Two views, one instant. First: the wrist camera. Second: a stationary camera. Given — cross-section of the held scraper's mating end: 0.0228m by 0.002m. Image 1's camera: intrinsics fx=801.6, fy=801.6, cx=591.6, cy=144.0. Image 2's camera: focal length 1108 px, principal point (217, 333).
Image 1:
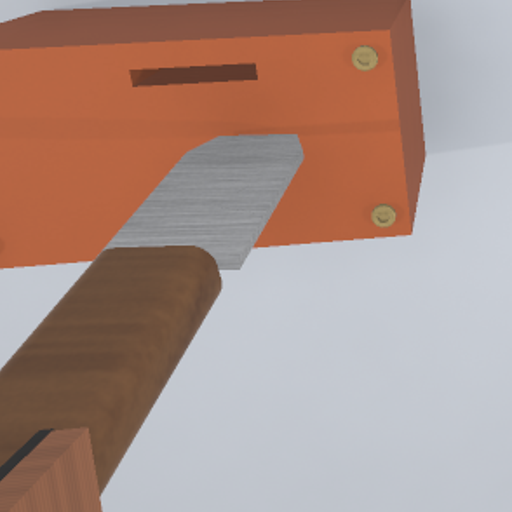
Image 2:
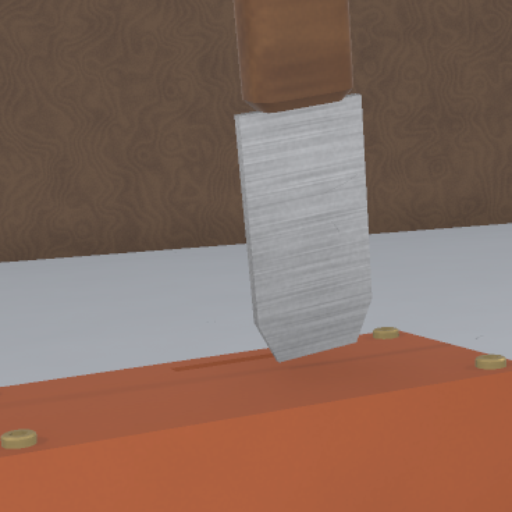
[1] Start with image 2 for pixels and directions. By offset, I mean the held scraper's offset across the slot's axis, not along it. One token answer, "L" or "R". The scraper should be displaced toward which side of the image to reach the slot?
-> L
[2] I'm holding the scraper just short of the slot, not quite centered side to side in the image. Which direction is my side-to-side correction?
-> Leftward.
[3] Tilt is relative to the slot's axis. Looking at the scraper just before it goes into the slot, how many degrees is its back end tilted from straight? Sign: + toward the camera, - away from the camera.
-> +11°
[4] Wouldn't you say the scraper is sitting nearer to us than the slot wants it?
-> Yes
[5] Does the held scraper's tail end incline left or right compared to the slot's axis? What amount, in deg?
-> Left, 2°
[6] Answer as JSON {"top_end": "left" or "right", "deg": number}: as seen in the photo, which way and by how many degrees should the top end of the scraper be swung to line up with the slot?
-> {"top_end": "right", "deg": 2}
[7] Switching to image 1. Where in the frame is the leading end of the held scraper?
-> (258, 136)
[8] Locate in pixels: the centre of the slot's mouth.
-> (194, 74)
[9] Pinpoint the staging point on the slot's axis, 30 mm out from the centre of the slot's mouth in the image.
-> (135, 115)
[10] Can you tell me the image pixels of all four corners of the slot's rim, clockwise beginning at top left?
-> (129, 69), (255, 63), (258, 79), (132, 86)
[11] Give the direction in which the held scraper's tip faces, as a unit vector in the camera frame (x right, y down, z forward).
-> [-0.04, -0.47, 0.88]
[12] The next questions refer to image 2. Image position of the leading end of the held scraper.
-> (316, 351)
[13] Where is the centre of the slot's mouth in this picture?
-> (233, 361)
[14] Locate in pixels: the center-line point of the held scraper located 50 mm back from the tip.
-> (296, 73)
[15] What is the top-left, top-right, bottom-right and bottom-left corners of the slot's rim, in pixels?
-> (170, 368), (287, 351), (295, 353), (176, 371)
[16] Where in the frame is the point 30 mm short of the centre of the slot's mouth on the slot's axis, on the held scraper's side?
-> (223, 202)
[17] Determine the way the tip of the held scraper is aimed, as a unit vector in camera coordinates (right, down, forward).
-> [0.10, 0.93, 0.36]
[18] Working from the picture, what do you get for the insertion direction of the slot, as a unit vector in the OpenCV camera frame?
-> [0.07, 0.98, 0.18]
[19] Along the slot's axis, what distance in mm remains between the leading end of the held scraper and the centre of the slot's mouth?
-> 2.5 mm
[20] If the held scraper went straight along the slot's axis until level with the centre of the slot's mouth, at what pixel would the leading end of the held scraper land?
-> (317, 364)
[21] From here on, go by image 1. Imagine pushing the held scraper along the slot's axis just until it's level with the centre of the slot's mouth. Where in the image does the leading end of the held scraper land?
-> (261, 133)
